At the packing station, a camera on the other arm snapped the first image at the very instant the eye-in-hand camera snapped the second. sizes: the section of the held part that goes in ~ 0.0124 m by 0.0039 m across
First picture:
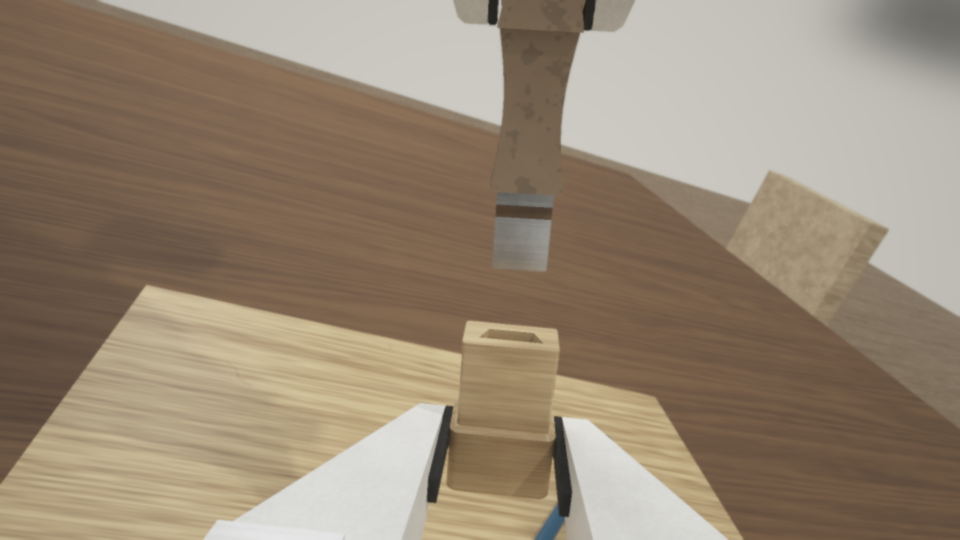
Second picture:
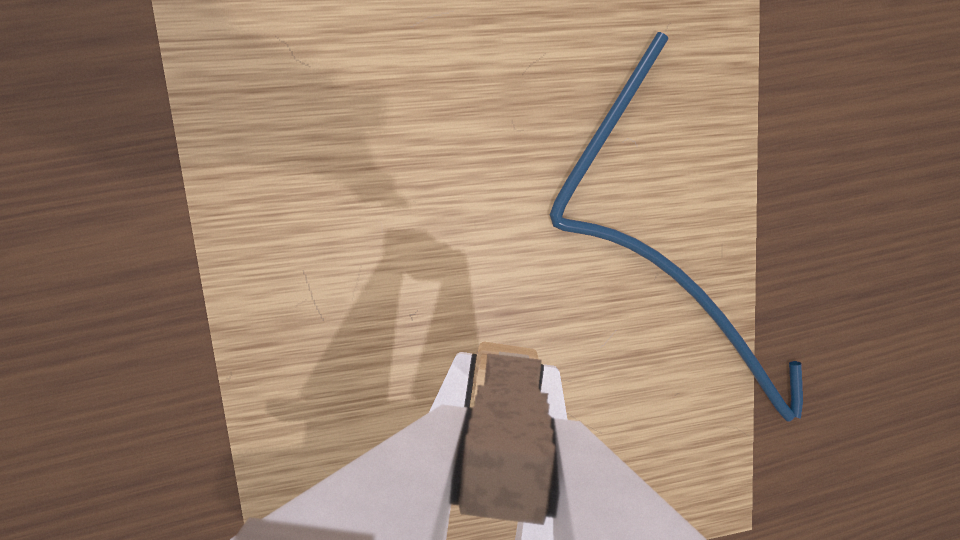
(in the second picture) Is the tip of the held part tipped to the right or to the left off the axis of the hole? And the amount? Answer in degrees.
right, 1 degree
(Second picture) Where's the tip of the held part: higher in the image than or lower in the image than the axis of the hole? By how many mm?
higher, 13.4 mm
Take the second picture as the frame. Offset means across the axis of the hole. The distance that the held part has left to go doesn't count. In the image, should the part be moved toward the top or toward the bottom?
Bottom
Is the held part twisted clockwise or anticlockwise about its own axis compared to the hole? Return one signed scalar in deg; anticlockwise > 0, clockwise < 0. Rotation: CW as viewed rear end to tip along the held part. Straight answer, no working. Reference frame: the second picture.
2
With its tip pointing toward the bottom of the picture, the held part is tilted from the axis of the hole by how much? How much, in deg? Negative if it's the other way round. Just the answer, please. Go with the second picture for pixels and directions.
-2
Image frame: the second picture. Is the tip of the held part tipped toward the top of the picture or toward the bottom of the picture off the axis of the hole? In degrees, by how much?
up, 2 degrees
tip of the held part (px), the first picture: [518, 267]
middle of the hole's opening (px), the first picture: [511, 335]
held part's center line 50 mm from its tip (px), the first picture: [537, 37]
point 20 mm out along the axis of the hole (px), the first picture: [519, 248]
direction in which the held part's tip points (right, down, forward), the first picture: [-0.05, 0.93, 0.36]
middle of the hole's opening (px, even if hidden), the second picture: [505, 389]
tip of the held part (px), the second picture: [513, 358]
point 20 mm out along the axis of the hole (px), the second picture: [505, 408]
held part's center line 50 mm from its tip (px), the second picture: [509, 415]
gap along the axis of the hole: 11.2 mm
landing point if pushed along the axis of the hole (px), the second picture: [513, 350]
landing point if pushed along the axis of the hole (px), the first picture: [514, 311]
